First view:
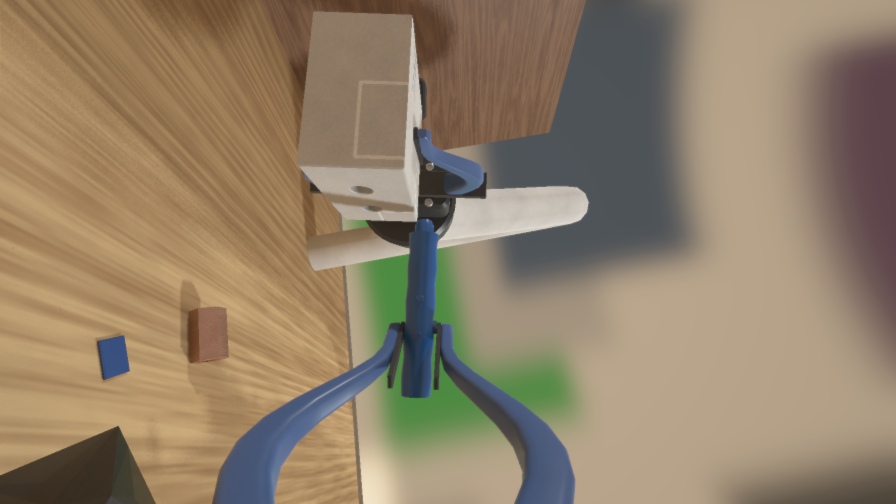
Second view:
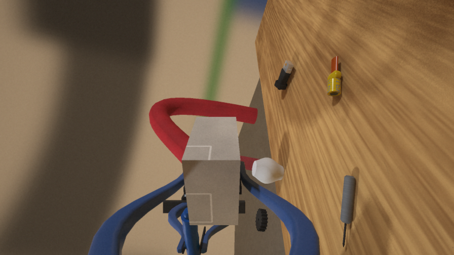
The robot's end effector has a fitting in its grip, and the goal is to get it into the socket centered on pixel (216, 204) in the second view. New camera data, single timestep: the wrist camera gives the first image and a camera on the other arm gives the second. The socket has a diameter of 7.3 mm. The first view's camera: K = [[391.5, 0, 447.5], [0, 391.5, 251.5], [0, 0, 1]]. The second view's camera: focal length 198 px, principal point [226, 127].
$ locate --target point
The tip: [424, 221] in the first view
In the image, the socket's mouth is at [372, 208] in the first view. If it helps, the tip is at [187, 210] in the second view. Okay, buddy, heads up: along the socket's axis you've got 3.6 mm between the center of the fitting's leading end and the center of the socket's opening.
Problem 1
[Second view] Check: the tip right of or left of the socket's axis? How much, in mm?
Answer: Left, 20 mm

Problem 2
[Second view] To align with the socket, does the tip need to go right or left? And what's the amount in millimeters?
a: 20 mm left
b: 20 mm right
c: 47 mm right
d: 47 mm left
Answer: b
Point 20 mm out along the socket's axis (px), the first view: [368, 260]
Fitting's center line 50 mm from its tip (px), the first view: [417, 356]
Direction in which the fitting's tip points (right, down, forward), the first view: [0.04, -0.98, 0.19]
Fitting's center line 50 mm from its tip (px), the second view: [193, 253]
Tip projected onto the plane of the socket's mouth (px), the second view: [187, 206]
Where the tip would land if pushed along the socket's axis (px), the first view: [425, 211]

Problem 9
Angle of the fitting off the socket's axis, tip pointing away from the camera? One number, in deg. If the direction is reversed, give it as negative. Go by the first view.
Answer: -0.2
